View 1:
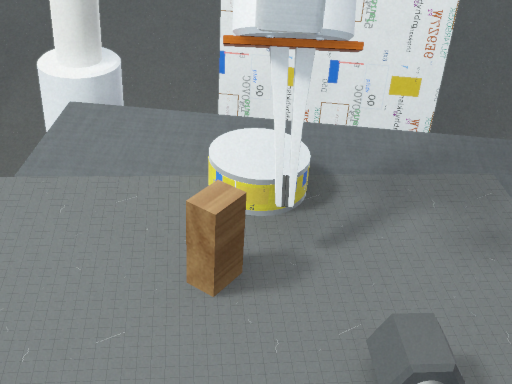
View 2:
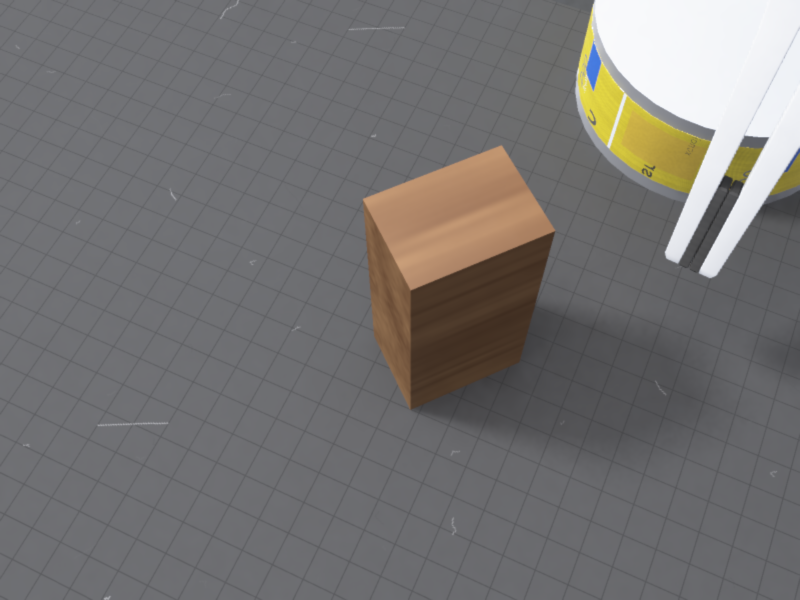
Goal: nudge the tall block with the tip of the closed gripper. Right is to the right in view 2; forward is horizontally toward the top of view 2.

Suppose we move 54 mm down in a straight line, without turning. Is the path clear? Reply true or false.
false
